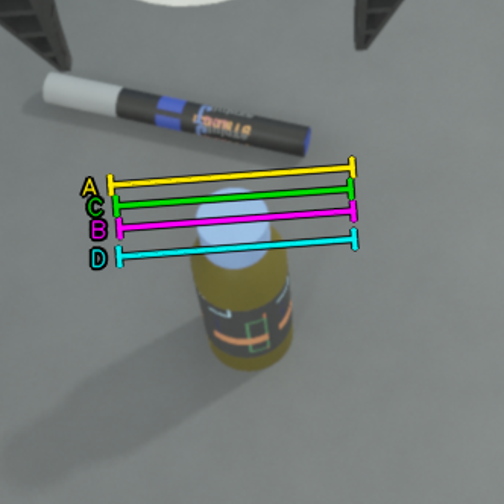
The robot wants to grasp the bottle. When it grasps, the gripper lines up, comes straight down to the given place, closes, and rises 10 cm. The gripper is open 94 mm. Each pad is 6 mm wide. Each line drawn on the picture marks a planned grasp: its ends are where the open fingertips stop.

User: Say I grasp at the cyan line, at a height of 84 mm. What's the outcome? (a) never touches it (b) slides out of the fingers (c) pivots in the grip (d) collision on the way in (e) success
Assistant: e
